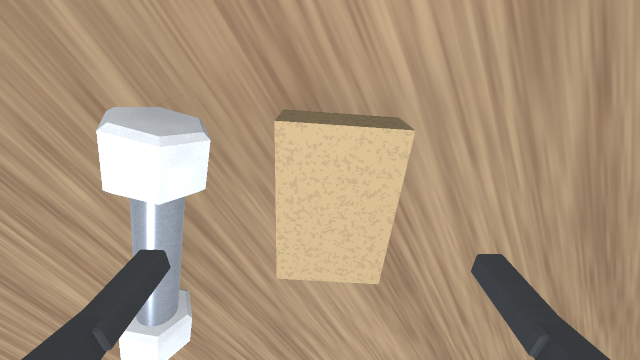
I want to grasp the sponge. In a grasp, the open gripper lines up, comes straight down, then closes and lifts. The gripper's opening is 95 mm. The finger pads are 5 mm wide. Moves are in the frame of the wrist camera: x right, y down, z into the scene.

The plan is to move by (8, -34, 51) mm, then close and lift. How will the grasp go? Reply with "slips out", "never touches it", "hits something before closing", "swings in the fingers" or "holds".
holds
